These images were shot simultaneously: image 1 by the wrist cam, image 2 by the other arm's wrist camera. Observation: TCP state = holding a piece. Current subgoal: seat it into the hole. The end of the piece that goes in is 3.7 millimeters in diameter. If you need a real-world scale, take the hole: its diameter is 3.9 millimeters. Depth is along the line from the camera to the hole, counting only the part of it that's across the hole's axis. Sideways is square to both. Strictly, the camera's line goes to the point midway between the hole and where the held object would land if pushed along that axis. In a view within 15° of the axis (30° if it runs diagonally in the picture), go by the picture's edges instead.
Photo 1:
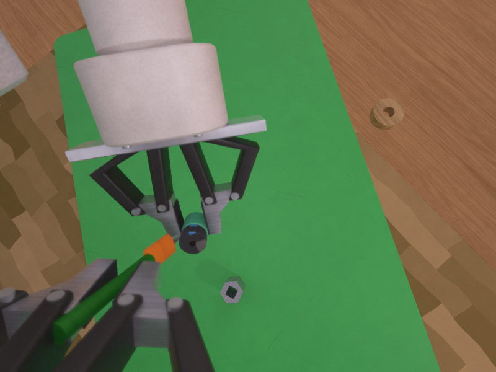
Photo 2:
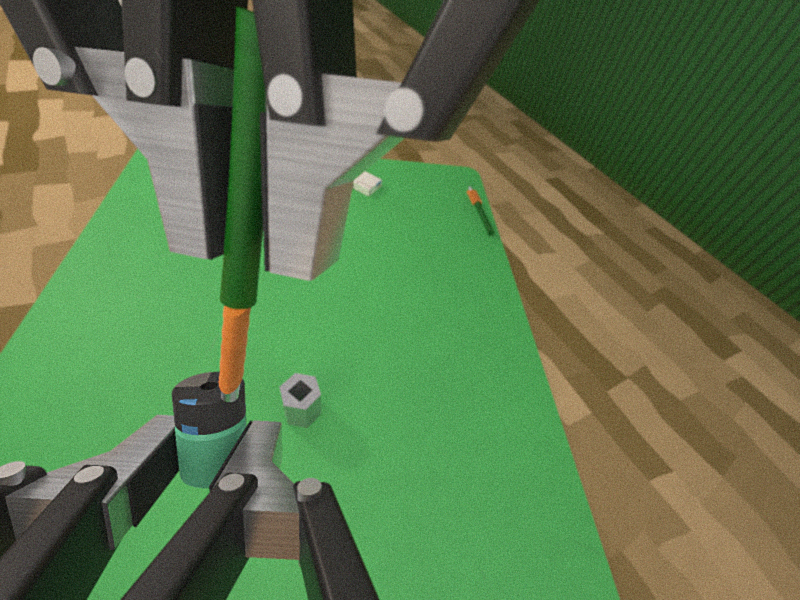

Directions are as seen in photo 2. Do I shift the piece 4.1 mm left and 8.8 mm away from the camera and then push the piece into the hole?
No. Swing the piece's tail end 5° left and 21° away from the camera, pivoting on its tip. Then make that move, and push it straight in.
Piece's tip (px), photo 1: (176, 238)
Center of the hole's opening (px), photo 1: (192, 243)
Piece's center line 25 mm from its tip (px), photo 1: (151, 258)
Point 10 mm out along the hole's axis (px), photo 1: (190, 255)
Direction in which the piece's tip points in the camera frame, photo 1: [0.18, -0.16, 0.97]
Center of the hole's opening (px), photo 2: (209, 385)
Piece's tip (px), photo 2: (229, 396)
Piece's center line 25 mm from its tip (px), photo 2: (237, 307)
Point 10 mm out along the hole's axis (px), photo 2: (206, 347)
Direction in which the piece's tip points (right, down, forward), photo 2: [-0.29, 0.80, 0.53]
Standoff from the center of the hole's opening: 1.3 mm
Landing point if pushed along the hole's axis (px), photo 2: (230, 401)
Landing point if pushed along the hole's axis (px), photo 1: (176, 236)
